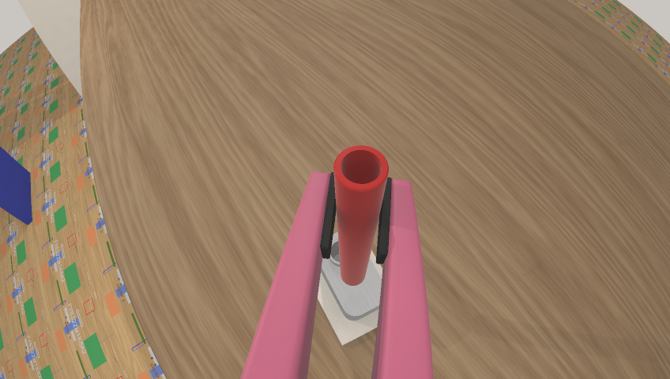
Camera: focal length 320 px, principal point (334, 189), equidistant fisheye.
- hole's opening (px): (342, 251)
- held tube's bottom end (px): (353, 273)
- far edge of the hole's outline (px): (342, 240)
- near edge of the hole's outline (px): (341, 262)
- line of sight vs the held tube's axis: 14.2°
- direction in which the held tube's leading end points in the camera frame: [0.03, 0.49, 0.87]
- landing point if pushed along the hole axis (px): (352, 277)
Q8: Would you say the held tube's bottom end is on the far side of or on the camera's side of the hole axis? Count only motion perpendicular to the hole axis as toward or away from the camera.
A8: camera's side
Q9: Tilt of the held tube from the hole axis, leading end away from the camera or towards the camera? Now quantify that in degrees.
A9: towards, 0.2°
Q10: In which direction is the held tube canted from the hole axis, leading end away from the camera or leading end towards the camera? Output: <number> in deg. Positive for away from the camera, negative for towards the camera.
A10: -0.2
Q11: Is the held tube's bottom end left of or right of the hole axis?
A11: right
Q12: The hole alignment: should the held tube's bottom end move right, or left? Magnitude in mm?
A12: left, 6.8 mm
